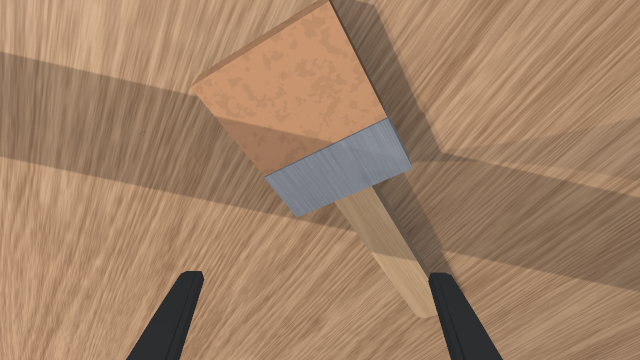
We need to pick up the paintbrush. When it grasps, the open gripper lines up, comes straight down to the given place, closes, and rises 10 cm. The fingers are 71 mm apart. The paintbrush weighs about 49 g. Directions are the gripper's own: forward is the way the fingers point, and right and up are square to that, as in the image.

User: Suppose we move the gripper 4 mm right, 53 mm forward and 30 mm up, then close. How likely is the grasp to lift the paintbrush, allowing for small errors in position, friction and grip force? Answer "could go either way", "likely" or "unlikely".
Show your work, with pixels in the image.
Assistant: Open fingertips: [234, 110] and [420, 112]
Their height above the table: 7 mm
Way in: a finger hits the paintbrush at [227, 111].
Answer: unlikely

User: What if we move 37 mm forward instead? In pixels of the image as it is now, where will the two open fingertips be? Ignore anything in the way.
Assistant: [227, 197] and [406, 199]

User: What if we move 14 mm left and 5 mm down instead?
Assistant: [161, 283] and [381, 285]

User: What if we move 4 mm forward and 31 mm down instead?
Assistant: [221, 317] and [410, 318]
